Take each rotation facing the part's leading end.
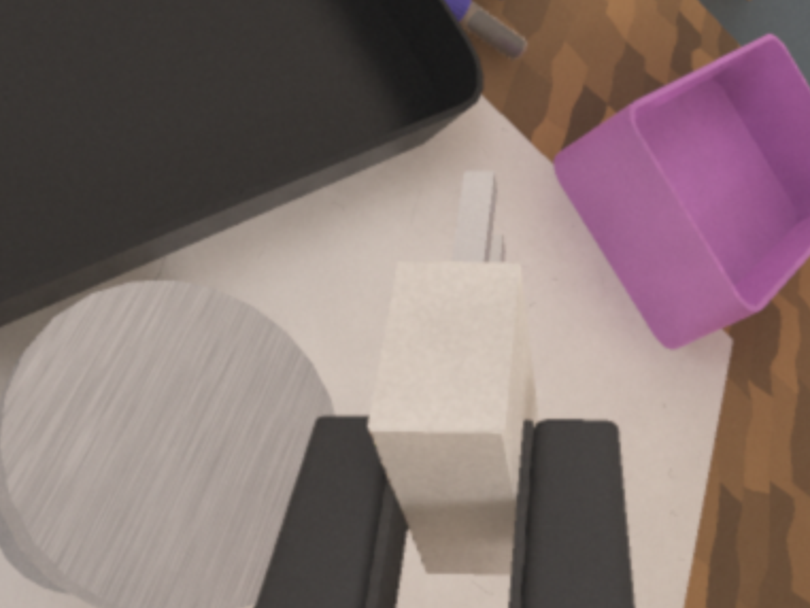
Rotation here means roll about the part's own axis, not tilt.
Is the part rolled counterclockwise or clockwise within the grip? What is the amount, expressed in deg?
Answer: 0.0 degrees
